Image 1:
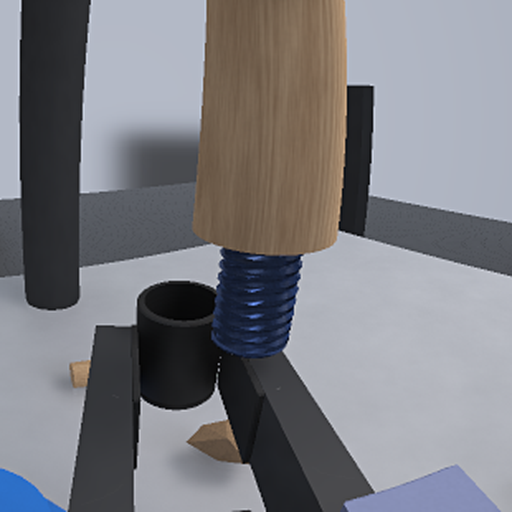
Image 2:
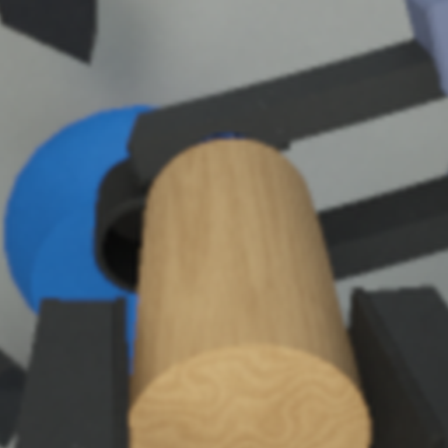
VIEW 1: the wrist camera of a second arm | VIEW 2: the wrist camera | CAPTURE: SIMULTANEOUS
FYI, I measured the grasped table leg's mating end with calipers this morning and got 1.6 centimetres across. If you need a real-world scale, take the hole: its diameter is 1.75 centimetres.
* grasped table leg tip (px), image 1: [249, 339]
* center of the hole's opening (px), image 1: [182, 300]
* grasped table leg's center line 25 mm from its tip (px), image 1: [265, 220]
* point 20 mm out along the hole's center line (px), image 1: [187, 221]
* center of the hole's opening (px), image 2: [147, 248]
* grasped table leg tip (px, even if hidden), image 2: [225, 171]
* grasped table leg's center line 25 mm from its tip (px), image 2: [230, 222]
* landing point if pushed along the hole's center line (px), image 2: [225, 169]
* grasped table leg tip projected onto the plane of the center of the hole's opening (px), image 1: [248, 342]
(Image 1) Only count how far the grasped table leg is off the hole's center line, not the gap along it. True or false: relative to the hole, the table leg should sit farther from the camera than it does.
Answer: True
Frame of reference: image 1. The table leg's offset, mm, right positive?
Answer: 15.3 mm
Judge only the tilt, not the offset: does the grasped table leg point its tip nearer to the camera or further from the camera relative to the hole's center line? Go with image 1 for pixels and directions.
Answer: nearer
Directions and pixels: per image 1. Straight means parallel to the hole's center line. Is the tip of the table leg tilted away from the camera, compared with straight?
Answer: No
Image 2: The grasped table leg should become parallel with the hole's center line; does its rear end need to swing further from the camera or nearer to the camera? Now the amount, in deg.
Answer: further, 1.3 degrees
